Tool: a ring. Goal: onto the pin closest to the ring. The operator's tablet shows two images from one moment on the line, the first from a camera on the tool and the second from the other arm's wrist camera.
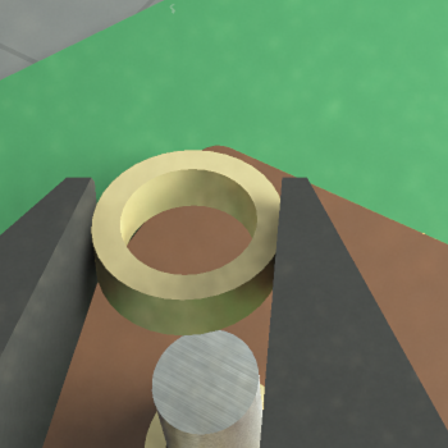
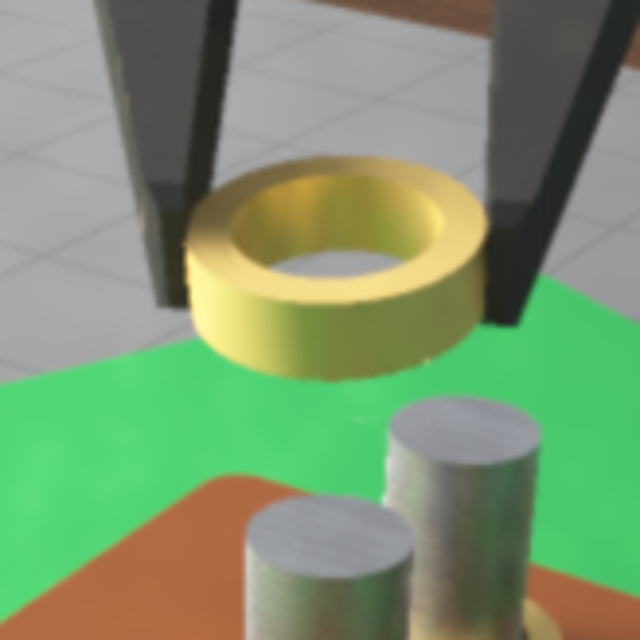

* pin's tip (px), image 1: (205, 379)
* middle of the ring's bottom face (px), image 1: (190, 255)
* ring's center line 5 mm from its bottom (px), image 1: (189, 233)
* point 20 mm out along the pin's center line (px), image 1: (194, 322)
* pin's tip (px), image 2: (330, 534)
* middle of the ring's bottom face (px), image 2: (339, 303)
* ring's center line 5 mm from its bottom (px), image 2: (337, 256)
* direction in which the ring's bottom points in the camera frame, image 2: [0.03, 0.75, 0.66]
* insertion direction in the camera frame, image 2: [-0.04, 0.84, 0.55]
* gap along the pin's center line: 28.6 mm
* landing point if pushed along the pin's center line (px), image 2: (330, 564)
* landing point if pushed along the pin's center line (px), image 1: (206, 344)
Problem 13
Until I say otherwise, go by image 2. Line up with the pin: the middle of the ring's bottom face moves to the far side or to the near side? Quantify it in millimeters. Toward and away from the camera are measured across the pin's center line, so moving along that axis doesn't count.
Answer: far side, 6.2 mm
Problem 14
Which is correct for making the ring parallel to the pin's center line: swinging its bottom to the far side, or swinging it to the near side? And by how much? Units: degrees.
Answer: near side, 7.8°
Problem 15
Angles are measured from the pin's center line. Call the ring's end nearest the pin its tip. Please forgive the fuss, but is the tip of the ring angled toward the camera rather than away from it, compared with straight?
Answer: No
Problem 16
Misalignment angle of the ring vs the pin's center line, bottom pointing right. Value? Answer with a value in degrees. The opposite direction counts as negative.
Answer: 4.1
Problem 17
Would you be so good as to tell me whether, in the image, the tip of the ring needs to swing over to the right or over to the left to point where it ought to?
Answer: It needs to swing 4.1° over to the left.
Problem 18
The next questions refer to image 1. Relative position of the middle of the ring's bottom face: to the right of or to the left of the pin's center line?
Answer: right
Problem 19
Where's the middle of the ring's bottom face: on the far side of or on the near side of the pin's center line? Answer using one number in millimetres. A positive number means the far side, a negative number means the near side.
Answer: 6.1
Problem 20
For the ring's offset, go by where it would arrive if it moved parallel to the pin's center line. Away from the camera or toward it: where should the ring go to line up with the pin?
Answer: Toward it
